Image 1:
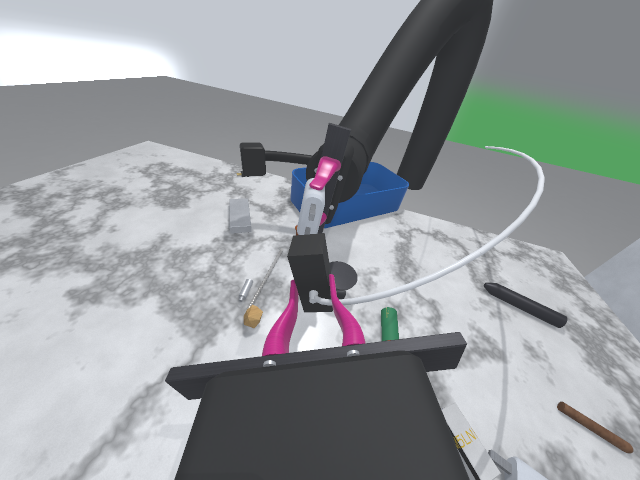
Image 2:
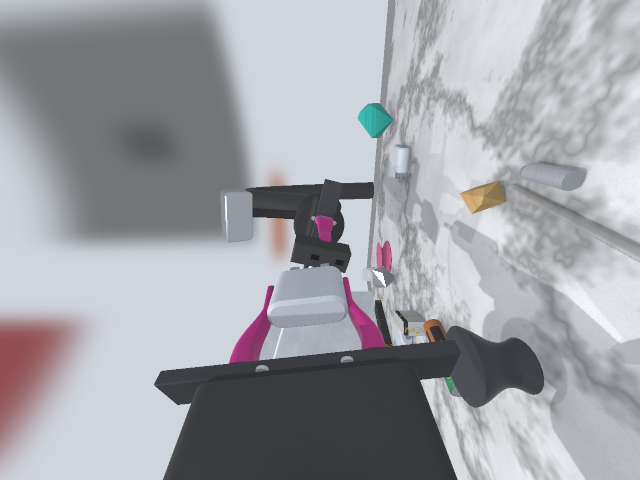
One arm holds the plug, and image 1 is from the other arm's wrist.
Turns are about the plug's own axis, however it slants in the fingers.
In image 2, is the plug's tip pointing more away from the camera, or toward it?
Away
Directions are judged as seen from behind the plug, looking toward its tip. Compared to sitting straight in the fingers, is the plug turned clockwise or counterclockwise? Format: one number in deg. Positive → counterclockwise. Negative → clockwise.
0
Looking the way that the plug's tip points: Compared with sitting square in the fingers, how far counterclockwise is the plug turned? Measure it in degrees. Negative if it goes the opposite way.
0
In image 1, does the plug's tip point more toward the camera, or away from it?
Toward
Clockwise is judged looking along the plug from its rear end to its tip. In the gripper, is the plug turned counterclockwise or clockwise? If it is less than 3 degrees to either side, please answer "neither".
neither
